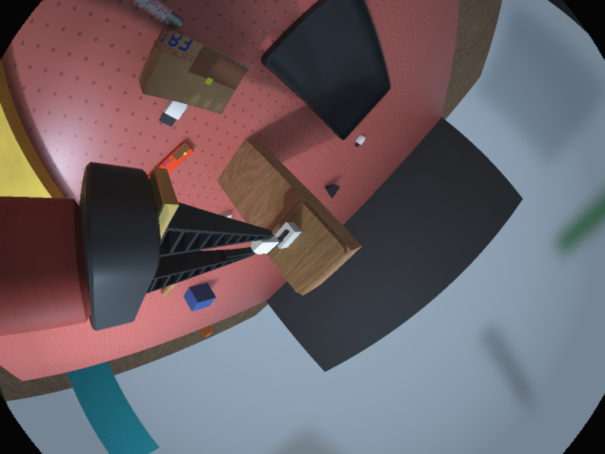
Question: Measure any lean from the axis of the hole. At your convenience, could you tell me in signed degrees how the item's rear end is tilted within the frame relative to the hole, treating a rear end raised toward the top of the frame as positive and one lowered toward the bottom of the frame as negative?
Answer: +4°
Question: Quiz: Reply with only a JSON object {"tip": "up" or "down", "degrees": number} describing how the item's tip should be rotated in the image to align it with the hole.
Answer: {"tip": "up", "degrees": 4}
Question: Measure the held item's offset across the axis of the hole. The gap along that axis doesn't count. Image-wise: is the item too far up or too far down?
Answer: Too far down
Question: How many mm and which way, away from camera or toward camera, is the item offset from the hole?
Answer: 2.0 mm away from the camera.
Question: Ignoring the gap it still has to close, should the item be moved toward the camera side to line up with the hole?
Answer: Yes
